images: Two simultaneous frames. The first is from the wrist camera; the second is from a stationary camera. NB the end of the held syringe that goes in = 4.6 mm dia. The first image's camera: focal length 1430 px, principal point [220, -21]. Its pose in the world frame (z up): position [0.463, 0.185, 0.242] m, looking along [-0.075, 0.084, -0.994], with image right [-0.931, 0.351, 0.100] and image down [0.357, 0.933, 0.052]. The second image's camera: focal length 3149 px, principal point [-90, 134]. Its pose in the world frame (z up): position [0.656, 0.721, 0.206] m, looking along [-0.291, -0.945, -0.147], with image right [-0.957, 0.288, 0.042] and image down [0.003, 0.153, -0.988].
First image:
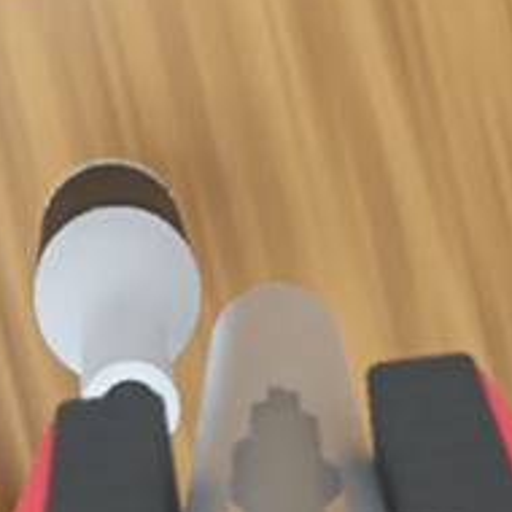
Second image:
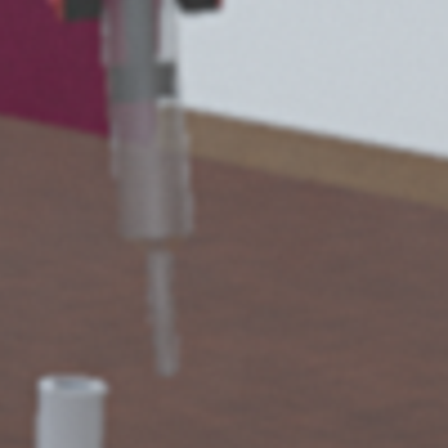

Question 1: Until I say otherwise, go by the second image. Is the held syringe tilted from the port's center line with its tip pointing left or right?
right
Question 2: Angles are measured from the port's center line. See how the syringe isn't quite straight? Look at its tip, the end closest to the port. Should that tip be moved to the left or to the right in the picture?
Left
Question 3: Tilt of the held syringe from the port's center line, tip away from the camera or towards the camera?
towards
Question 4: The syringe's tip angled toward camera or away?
toward
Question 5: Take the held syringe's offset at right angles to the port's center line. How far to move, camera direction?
12.1 mm toward the camera.
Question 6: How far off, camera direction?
12.1 mm too far from the camera.
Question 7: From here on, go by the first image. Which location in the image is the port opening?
[129, 410]
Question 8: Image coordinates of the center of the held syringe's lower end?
[275, 298]
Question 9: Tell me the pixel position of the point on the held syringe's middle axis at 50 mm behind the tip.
[280, 432]
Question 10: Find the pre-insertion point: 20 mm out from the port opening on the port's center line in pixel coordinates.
[137, 484]
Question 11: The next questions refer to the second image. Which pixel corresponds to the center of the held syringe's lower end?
[166, 372]
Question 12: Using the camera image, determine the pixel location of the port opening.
[72, 384]
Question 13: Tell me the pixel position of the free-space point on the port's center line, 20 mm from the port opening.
[78, 267]
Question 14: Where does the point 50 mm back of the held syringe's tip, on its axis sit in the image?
[144, 79]
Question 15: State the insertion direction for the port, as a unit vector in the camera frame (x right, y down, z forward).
[-0.04, 0.99, 0.15]
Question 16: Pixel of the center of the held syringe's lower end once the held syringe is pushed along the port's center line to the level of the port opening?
[166, 374]
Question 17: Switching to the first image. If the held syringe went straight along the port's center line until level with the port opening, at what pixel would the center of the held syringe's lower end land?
[274, 297]
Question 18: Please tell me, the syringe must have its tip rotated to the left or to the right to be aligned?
To the left.
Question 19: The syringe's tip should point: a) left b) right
a
